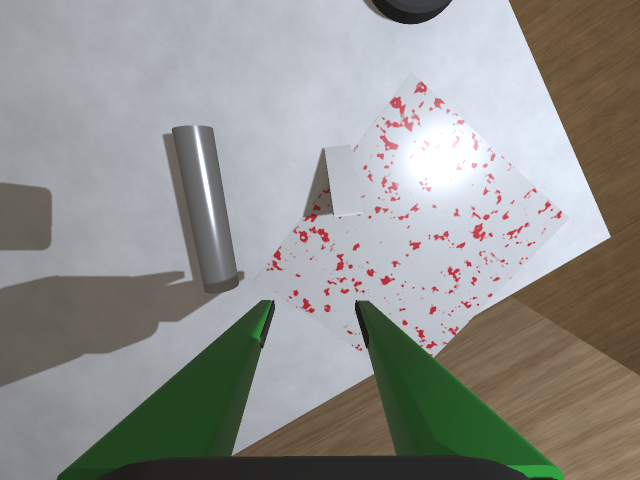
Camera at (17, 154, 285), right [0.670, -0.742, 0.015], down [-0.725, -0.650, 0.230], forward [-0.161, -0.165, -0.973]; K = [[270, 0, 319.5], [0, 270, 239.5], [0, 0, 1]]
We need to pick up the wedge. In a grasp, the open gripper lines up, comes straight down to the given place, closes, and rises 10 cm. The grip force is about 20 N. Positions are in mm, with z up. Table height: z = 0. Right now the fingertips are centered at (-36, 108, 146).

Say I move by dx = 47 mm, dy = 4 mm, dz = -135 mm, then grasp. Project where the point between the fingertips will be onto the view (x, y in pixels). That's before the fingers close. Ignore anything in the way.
(343, 209)

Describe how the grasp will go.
It's held firmly, and lifts cleanly.

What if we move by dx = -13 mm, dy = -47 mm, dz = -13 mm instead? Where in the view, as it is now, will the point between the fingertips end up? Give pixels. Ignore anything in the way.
(355, 354)

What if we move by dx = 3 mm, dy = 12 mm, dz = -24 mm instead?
(303, 273)

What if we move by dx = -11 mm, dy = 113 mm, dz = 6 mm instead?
(124, 182)

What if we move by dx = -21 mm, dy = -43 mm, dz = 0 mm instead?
(345, 372)

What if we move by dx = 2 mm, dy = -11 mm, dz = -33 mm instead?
(329, 290)

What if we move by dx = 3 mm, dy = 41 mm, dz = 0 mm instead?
(262, 253)

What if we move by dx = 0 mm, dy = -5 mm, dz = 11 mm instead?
(321, 320)

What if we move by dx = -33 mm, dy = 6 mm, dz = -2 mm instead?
(269, 336)
